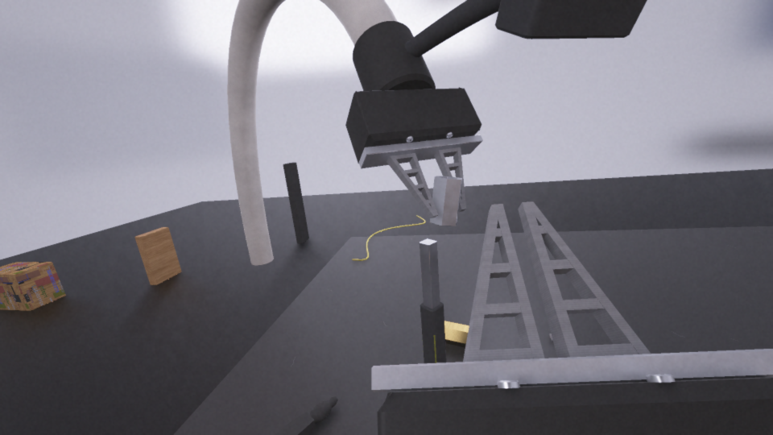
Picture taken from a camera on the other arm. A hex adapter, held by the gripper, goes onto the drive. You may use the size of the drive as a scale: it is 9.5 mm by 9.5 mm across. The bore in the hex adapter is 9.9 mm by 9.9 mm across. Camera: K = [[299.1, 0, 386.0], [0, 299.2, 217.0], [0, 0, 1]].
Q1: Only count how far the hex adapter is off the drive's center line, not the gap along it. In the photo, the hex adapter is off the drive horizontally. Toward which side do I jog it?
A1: The left side

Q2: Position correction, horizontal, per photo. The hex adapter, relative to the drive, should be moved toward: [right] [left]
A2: Left

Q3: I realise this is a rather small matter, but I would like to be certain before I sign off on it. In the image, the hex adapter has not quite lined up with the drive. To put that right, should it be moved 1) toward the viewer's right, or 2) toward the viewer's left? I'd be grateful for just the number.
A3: 2

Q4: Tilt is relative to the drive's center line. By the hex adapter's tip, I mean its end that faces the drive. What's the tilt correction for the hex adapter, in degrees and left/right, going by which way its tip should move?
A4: 9° right

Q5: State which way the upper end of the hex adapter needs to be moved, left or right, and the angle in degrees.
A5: Left, 9 degrees

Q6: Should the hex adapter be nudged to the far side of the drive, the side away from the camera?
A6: No

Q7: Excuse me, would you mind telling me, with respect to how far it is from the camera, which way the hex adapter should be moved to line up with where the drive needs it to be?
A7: Nearer the camera

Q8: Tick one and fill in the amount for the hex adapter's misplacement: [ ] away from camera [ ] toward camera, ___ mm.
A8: Away from camera, 7 mm
